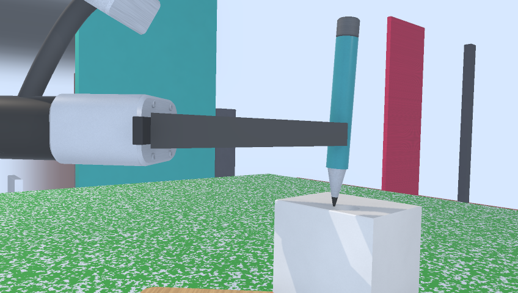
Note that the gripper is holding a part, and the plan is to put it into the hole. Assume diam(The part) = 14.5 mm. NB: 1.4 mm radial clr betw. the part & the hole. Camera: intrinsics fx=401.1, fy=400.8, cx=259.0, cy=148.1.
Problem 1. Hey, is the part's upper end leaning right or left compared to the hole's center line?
Right
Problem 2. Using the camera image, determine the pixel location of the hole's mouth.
(346, 207)
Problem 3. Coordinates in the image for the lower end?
(334, 206)
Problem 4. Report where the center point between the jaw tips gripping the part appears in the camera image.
(345, 134)
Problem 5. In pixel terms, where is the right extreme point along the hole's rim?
(359, 208)
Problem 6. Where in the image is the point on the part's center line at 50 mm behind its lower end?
(339, 131)
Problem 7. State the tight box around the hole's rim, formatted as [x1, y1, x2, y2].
[332, 205, 359, 210]
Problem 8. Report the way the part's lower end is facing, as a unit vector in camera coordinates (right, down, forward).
[-0.07, 1.00, 0.06]
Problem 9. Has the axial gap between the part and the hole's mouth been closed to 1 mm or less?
Yes
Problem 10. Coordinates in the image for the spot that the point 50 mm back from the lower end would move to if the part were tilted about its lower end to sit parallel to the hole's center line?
(336, 131)
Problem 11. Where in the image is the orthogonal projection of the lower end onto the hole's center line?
(346, 207)
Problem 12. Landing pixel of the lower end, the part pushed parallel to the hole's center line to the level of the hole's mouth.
(334, 206)
